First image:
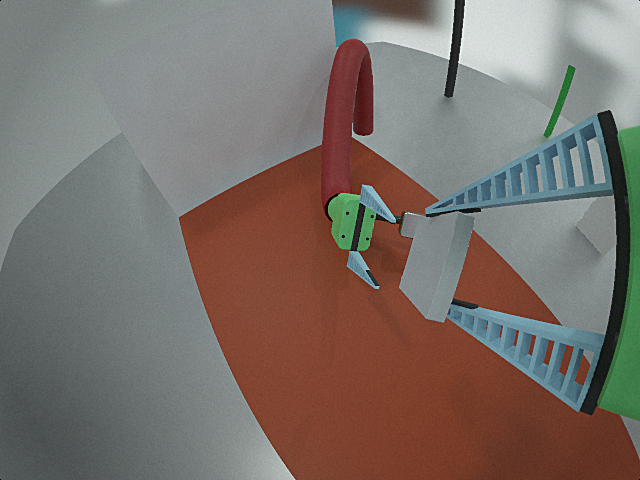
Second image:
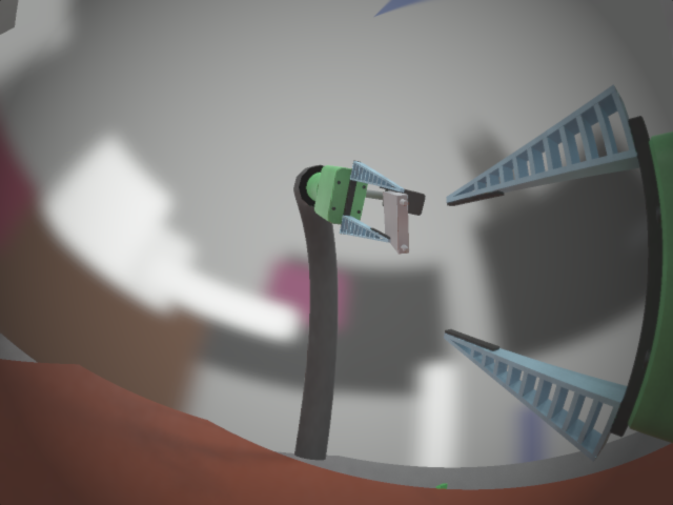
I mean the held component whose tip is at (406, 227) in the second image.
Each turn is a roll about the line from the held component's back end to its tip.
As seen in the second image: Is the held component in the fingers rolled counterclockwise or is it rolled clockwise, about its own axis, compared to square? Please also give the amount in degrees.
counterclockwise, 16°

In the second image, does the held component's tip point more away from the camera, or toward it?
toward
